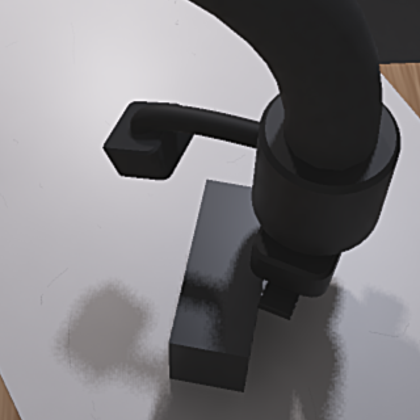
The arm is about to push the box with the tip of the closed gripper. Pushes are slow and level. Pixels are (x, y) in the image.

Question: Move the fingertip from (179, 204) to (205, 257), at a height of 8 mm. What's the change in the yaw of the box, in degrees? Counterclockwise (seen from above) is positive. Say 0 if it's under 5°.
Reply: -12
